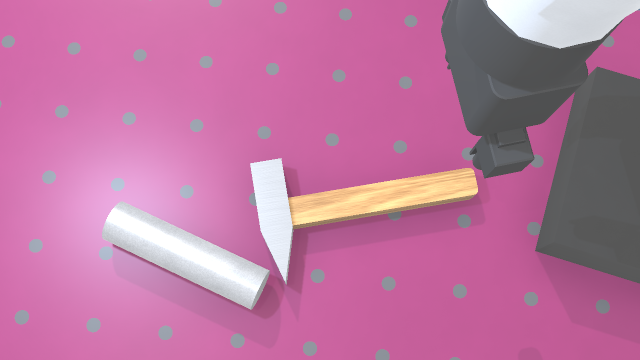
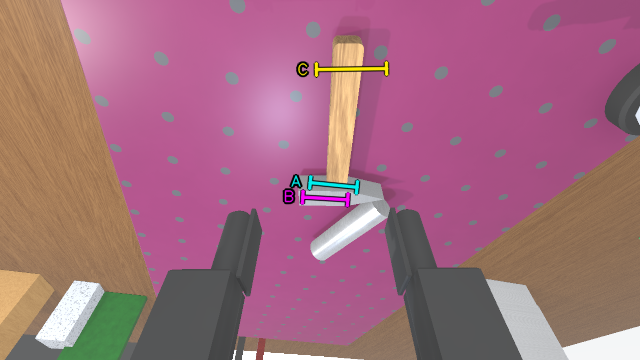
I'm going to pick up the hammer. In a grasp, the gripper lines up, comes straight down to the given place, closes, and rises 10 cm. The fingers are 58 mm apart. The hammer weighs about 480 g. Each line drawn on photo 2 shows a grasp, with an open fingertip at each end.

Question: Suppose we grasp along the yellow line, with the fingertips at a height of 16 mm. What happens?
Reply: It swings in the fingers, since they grip too far from its center of mass.
